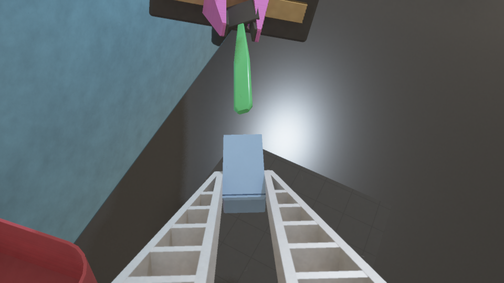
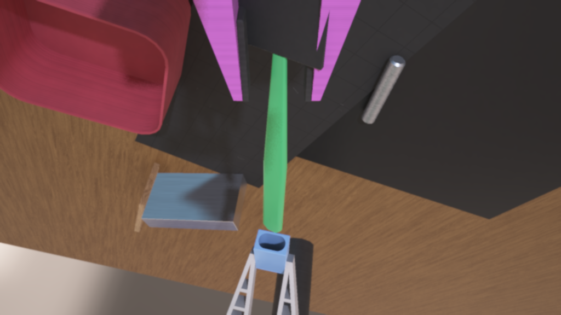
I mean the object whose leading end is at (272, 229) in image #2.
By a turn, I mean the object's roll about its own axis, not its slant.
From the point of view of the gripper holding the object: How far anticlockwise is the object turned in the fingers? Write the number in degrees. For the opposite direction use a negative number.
-30
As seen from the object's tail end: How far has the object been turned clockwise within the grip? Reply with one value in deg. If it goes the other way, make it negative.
30
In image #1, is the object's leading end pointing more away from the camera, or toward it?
Toward
